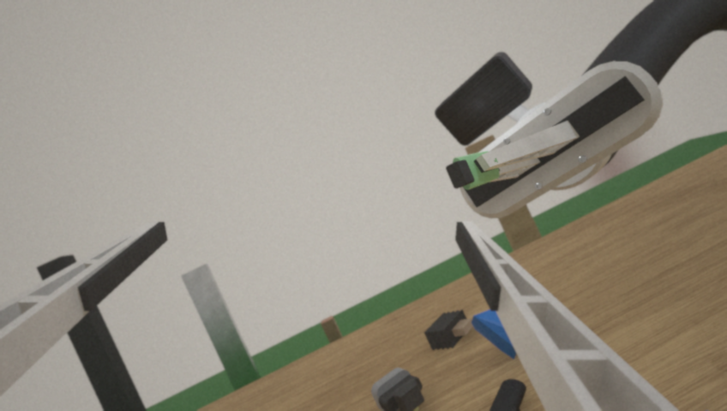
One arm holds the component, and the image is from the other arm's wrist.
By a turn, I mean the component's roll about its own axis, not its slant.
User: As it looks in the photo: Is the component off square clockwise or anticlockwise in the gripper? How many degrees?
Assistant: Clockwise, 11°
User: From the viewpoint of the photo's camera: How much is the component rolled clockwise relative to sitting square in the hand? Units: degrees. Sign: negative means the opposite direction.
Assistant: 11
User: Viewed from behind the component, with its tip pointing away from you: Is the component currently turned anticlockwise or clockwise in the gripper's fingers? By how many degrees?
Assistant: Anticlockwise, 11°
